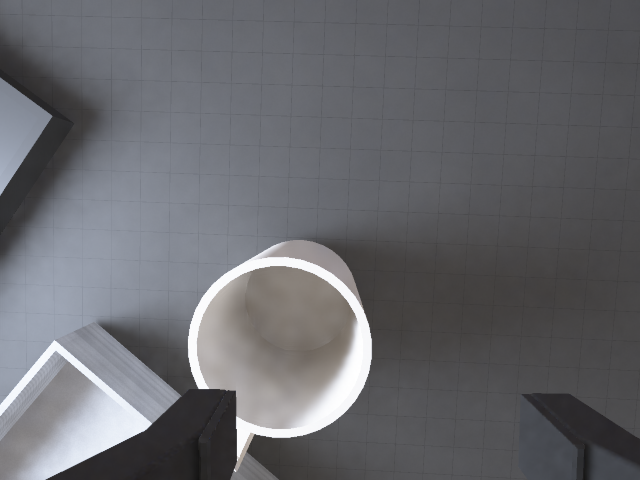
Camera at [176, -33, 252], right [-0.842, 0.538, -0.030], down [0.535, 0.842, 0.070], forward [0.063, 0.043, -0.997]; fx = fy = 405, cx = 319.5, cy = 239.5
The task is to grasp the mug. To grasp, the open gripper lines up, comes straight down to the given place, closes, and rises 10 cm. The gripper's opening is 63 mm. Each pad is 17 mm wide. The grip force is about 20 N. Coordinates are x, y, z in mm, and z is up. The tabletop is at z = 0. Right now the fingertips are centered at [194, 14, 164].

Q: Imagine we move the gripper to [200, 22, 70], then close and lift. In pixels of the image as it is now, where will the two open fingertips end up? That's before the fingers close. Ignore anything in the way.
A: [283, 339] and [421, 340]

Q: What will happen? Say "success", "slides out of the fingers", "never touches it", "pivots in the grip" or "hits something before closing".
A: success

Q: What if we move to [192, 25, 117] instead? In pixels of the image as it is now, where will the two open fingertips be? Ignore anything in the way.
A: [290, 378] and [475, 380]

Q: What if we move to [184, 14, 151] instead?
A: [281, 379] and [529, 382]

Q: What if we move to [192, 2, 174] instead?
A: [198, 398] and [516, 402]

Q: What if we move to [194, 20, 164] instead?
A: [252, 448] and [532, 452]

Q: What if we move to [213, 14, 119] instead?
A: [220, 385] and [406, 387]

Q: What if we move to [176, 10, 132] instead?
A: [303, 331] and [513, 332]

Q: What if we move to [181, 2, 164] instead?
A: [256, 354] and [542, 356]
